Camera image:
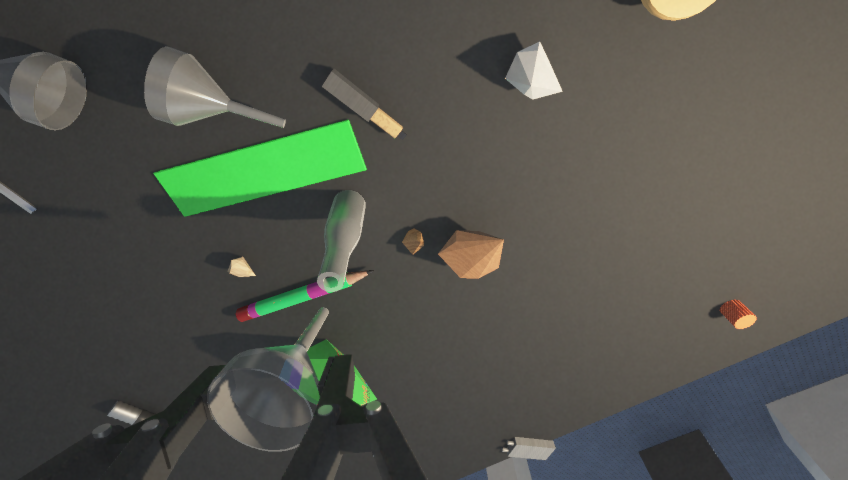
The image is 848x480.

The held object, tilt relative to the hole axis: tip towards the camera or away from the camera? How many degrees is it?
Away, 8°
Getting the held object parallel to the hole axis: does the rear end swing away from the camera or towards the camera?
Away
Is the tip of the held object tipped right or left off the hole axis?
Right
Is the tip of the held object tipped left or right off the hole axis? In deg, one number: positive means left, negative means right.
-12
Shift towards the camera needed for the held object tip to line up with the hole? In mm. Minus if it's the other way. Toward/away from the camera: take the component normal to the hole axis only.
5.6
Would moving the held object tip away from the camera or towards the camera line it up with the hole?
Towards
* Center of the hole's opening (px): [330, 282]
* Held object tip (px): [323, 311]
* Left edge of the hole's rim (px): [323, 280]
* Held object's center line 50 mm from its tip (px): [278, 382]
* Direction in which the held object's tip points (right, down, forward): [0.11, -0.38, 0.92]
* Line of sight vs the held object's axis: 39°
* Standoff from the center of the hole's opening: 16.6 mm
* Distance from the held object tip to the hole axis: 5.6 mm
